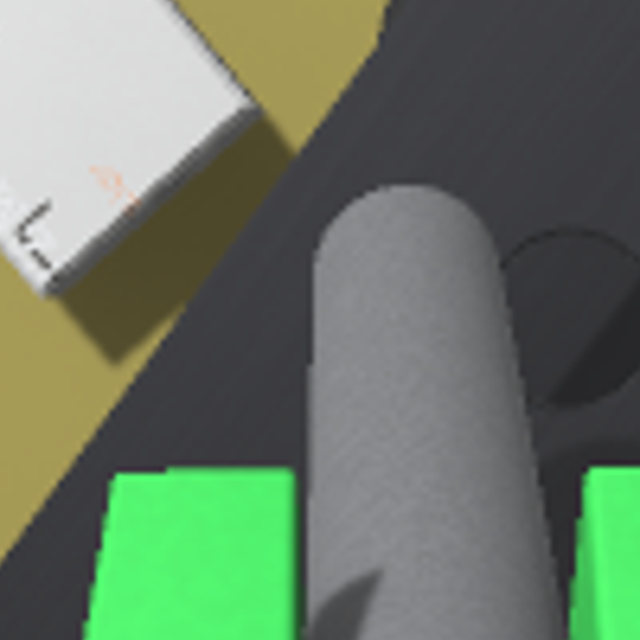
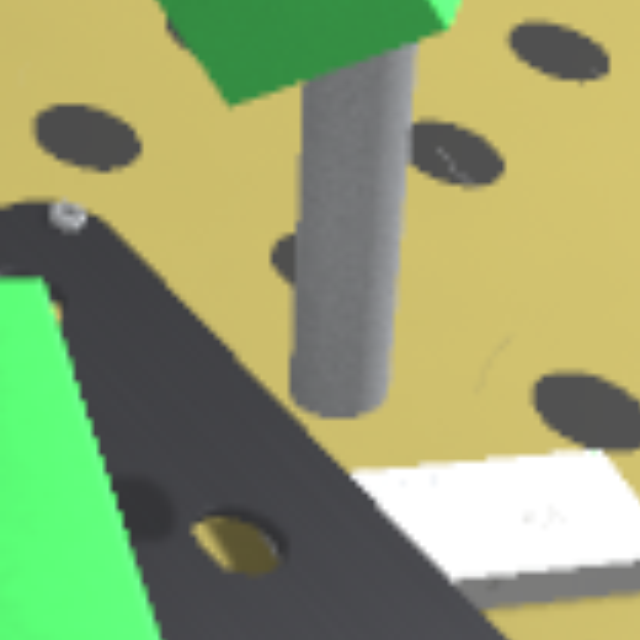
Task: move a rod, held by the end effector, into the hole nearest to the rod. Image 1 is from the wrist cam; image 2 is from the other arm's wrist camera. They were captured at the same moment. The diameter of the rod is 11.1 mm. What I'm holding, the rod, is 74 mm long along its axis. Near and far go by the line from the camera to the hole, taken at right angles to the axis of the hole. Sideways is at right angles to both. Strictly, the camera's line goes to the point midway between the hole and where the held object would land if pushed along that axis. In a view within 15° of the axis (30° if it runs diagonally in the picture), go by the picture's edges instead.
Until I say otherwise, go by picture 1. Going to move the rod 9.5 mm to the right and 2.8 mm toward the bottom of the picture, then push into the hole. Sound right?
No. Tilt the rod's tail end 5 degrees to the left and 17 degrees toward the top of the picture, pivoting on its tip. Then make that move, and guide it straight in.
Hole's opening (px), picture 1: (570, 321)
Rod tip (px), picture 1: (407, 278)
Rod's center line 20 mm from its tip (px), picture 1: (415, 394)
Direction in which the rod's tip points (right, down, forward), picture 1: [-0.02, -0.51, 0.86]
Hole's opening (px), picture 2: (240, 538)
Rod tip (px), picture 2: (338, 388)
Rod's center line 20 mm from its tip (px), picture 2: (347, 252)
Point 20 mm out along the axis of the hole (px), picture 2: (300, 418)
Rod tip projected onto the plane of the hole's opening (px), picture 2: (281, 500)
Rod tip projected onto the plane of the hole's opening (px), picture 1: (427, 278)
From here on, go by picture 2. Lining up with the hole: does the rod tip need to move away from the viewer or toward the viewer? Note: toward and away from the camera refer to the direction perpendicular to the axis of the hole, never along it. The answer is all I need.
Toward
